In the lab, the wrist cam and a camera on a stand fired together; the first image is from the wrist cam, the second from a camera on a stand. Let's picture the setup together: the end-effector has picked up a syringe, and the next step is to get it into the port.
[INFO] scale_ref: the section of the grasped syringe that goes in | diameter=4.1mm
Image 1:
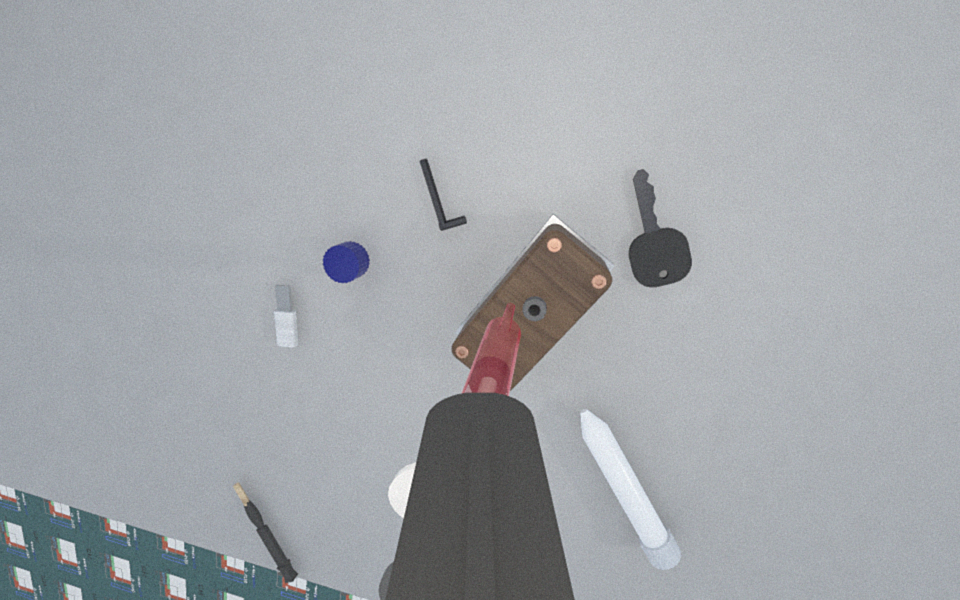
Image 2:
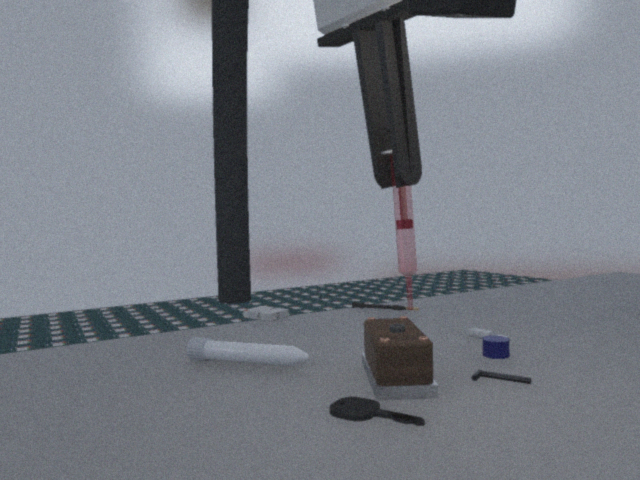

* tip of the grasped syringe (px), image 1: (510, 306)
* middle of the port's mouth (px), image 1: (534, 310)
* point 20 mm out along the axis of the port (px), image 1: (531, 326)
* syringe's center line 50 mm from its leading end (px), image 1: (492, 369)
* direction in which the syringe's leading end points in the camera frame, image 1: [0.17, -0.35, 0.92]
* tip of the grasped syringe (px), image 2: (410, 309)
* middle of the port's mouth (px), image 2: (397, 325)
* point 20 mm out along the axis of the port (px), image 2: (396, 294)
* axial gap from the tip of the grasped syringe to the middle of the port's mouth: 9.4 mm
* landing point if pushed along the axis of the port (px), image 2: (411, 323)
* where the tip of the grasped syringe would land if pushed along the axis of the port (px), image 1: (513, 299)
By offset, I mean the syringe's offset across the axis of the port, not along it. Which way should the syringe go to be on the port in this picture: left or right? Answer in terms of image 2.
left
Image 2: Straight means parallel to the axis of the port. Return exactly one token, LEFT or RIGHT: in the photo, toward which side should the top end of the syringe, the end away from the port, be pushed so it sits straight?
RIGHT
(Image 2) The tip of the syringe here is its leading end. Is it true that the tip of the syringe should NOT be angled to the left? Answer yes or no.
no
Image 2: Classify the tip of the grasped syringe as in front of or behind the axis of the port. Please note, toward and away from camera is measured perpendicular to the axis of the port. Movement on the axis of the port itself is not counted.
behind
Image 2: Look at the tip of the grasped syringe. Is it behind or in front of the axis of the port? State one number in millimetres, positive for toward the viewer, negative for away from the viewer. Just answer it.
-3.9
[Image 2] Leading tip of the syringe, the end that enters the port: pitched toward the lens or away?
Toward the lens
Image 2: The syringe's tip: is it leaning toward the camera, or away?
toward
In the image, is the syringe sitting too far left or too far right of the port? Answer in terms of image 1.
Left
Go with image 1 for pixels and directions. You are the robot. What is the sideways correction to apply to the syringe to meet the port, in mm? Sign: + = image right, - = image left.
+9.5 mm
